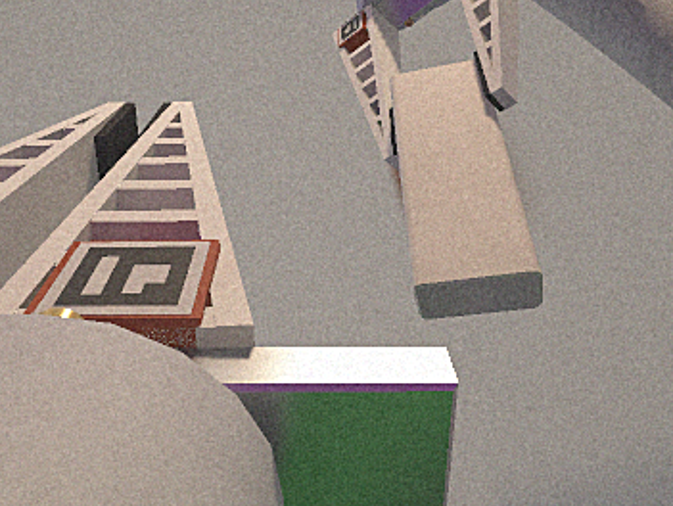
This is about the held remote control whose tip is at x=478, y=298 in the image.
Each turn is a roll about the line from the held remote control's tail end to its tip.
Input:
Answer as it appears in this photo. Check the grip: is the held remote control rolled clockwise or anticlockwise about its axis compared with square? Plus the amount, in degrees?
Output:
clockwise, 29 deg
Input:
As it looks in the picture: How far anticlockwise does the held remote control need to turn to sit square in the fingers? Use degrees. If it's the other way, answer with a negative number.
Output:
29
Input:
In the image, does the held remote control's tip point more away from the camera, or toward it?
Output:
toward
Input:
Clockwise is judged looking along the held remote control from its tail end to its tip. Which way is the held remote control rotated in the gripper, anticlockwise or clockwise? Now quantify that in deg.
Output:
anticlockwise, 29 deg
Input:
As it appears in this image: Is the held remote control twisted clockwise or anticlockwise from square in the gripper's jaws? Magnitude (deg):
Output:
clockwise, 29 deg
